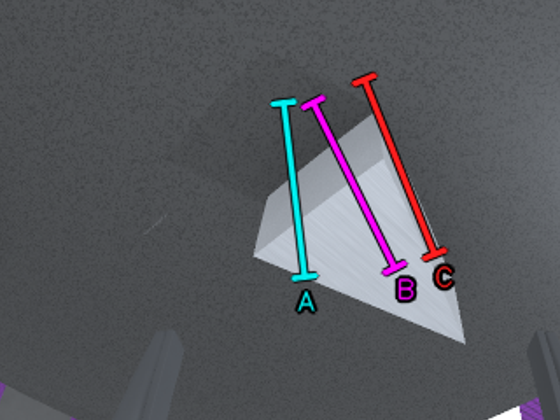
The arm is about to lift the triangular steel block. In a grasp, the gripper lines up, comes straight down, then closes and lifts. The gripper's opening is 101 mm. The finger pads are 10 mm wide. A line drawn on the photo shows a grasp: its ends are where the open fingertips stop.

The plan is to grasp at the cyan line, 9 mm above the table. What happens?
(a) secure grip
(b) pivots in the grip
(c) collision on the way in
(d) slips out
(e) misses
d
